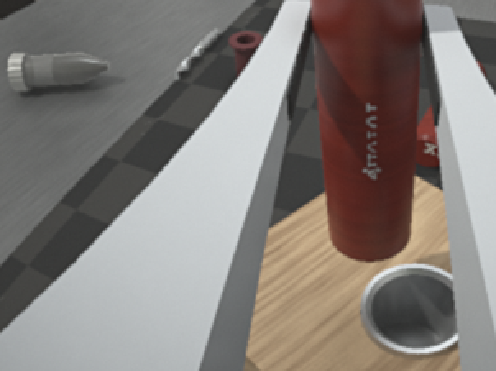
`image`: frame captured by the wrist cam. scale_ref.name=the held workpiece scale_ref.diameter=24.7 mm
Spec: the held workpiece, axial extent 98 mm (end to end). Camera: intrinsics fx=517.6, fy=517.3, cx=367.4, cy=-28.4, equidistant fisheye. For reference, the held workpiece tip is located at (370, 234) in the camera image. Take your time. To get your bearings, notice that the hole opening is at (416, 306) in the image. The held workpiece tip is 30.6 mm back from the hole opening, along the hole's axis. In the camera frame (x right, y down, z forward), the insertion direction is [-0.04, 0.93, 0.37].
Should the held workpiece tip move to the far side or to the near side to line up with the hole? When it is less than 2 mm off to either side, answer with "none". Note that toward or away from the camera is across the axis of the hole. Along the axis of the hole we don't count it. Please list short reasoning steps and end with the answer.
Tip at (370, 234), hole at (416, 306)
Gap along the axis ≈ 30.6 mm
Pushed straight in, it lands at (366, 287)
Its miss has a component of 12.7 px to the far side
Scale that way ≈ 2.34 px/mm
Offset = 12.7 / 2.34 = 5.4 mm
So: near side

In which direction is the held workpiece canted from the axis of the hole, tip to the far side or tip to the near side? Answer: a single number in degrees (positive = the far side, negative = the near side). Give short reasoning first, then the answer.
Tip at (370, 234)
50 mm back along its center line: (368, 106)
If it were straight, that would be at (378, 106)
The difference has a component of 0.9 px to the near side
At about 2.41 px/mm, that's 0.9 / 2.41 = 0.4 mm
Its top leans asin(0.4 / 50) = 0° that way
So: 0

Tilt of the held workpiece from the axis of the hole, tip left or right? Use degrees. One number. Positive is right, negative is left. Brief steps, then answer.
Tip at (370, 234)
50 mm back along its center line: (368, 106)
If it were straight, that would be at (378, 106)
The difference has a component of 9.8 px left
At about 4.05 px/mm, that's 9.8 / 4.05 = 2.4 mm
Its top leans asin(2.4 / 50) = 3° that way, so its tip points right
So: 3
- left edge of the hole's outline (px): (371, 301)
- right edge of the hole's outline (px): (461, 309)
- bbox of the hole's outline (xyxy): [371, 271, 461, 343]
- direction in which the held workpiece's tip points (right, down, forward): [0.01, 0.93, 0.37]
